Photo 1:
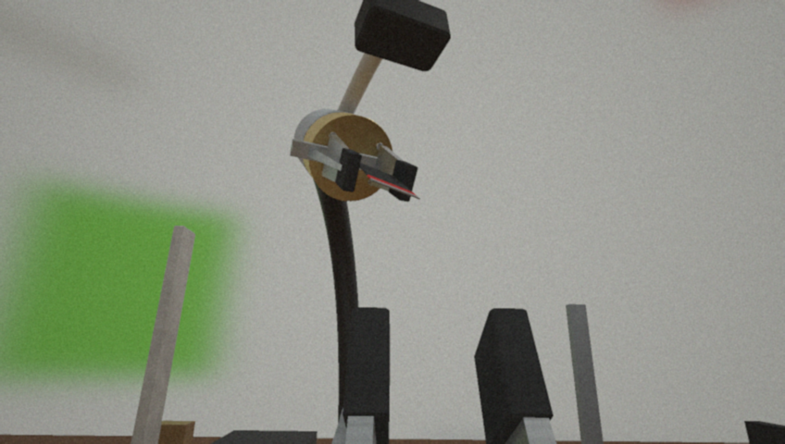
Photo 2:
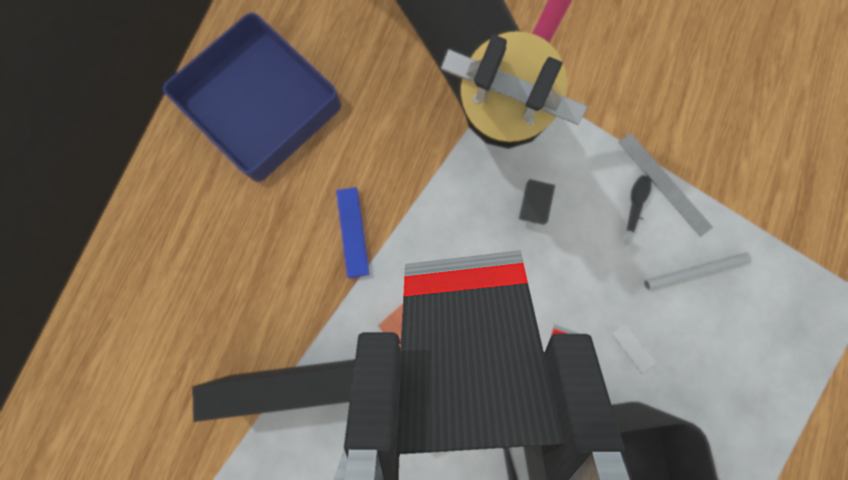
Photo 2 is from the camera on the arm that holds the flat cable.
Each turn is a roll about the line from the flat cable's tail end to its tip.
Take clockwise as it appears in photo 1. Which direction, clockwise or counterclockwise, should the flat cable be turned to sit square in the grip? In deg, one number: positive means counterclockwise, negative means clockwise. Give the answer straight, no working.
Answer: 9.9

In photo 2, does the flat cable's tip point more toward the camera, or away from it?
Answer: Away
